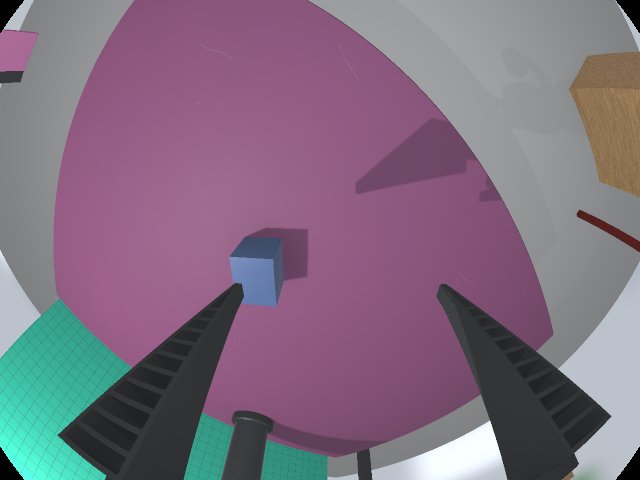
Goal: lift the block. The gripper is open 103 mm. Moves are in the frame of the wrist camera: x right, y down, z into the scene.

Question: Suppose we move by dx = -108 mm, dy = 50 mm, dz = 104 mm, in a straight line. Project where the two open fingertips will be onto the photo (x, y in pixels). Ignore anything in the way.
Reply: [184, 309] and [274, 319]

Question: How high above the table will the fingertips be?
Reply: 36 mm

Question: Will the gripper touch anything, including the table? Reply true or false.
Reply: false

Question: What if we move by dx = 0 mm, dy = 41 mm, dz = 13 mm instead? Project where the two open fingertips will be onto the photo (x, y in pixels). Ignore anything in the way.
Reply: [254, 350] and [421, 350]

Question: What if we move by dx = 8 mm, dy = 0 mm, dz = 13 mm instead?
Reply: [263, 286] and [439, 285]

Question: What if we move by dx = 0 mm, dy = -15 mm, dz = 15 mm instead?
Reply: [250, 259] and [427, 260]

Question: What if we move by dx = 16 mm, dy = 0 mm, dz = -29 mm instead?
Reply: [259, 306] and [493, 299]
